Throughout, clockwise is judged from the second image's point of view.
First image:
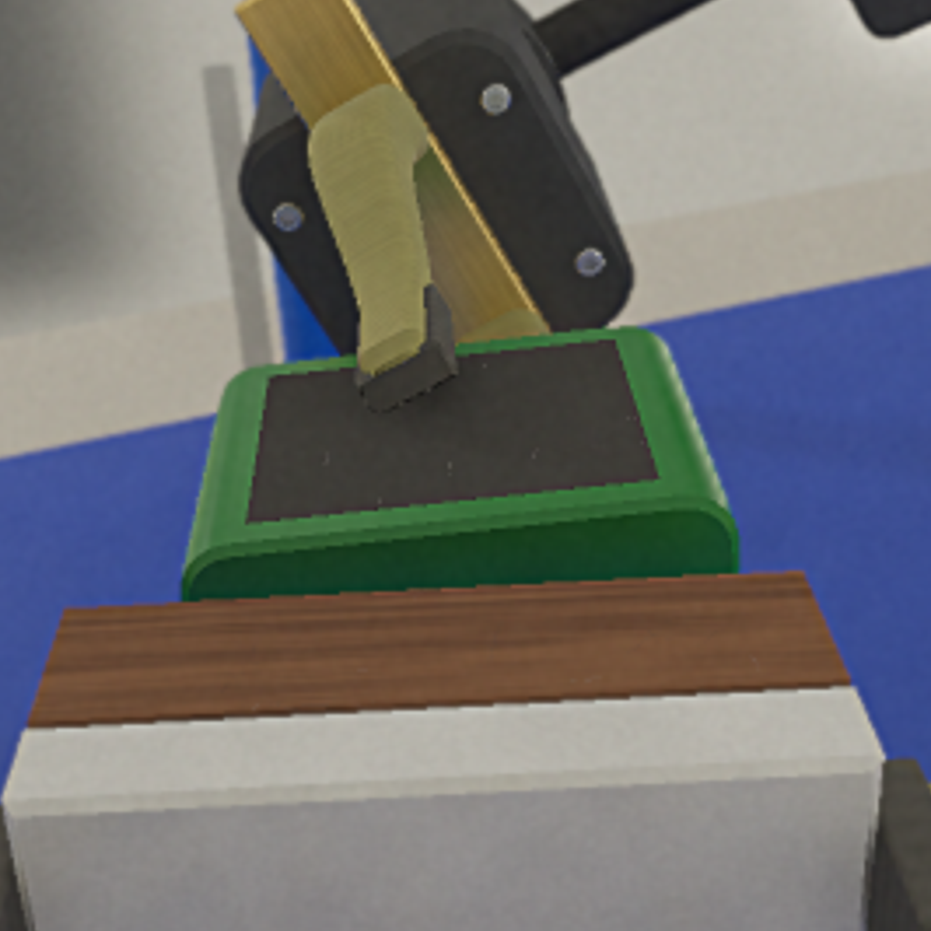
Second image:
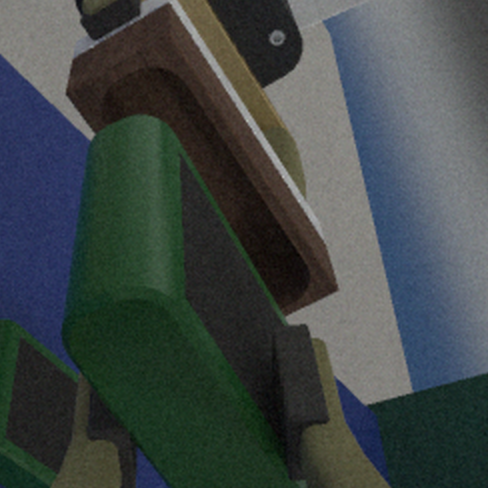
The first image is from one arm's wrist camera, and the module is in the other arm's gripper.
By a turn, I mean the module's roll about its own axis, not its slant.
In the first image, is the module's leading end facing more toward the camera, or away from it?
toward

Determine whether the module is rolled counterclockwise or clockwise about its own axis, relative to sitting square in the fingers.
counterclockwise
